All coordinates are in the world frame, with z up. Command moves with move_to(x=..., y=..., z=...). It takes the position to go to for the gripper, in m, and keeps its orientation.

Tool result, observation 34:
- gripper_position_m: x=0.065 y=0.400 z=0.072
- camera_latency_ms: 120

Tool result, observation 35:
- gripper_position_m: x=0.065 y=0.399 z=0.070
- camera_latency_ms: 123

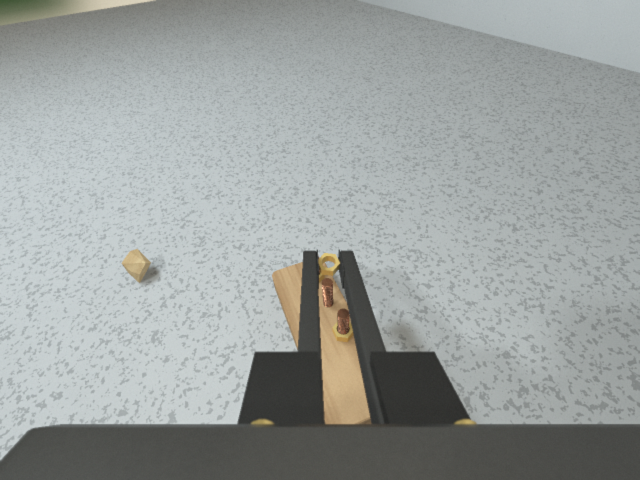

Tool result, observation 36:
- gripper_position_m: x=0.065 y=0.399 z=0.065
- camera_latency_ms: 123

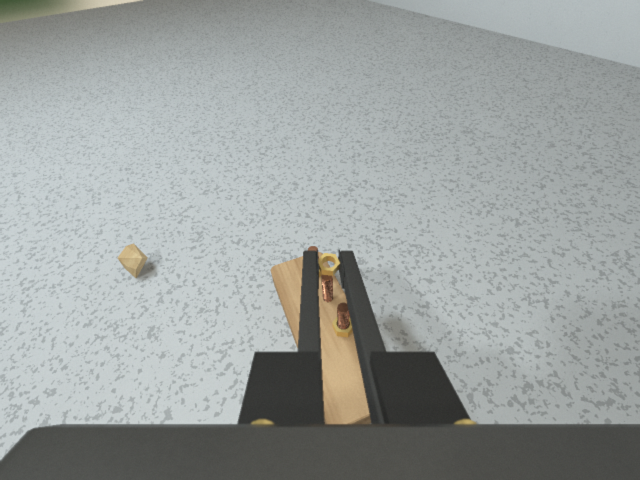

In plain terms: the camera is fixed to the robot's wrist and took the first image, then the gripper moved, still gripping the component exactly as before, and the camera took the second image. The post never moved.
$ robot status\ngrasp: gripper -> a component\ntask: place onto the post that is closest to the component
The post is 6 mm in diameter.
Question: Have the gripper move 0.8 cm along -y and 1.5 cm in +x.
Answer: move_to(x=0.080, y=0.391, z=0.065)

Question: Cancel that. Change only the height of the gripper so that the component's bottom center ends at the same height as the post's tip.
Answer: move_to(x=0.065, y=0.399, z=0.058)

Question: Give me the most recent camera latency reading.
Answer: 123 ms

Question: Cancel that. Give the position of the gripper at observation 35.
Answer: x=0.065 y=0.399 z=0.070
